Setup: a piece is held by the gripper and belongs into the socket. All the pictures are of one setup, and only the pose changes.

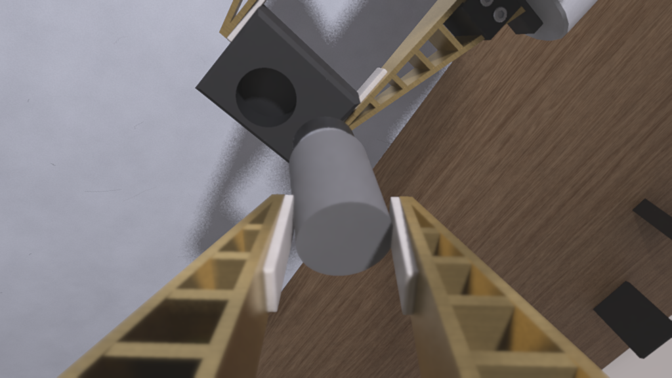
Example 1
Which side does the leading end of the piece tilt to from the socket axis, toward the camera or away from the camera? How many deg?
Toward, 7 degrees
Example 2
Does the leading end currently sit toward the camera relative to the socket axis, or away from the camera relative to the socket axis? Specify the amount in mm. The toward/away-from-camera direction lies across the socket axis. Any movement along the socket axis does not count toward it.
Away, 0.6 mm
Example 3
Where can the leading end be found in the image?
[323, 143]
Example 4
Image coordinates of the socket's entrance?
[266, 98]

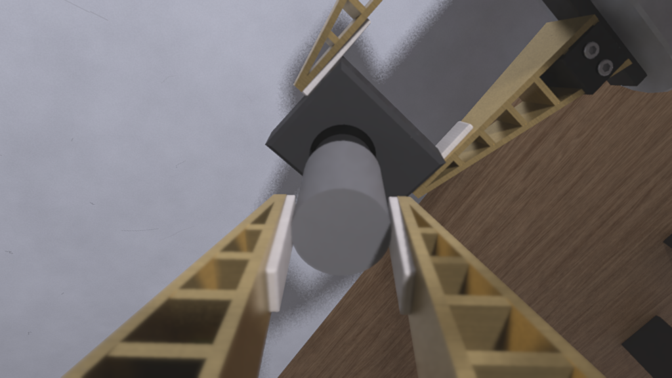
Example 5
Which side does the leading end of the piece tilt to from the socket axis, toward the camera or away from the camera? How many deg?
0 degrees
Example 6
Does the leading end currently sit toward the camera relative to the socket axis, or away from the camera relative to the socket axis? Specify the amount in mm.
0.0 mm
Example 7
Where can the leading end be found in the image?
[342, 162]
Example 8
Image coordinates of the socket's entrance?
[342, 156]

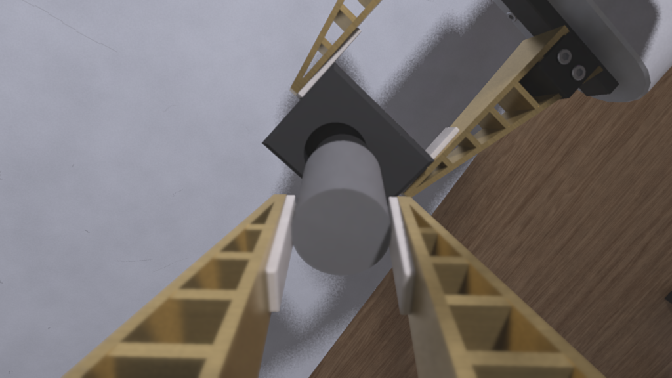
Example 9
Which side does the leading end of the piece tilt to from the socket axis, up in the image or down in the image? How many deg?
Up, 8 degrees
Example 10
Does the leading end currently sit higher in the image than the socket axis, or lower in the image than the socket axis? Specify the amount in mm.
Lower, 0.1 mm
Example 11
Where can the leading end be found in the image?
[342, 162]
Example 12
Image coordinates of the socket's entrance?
[335, 154]
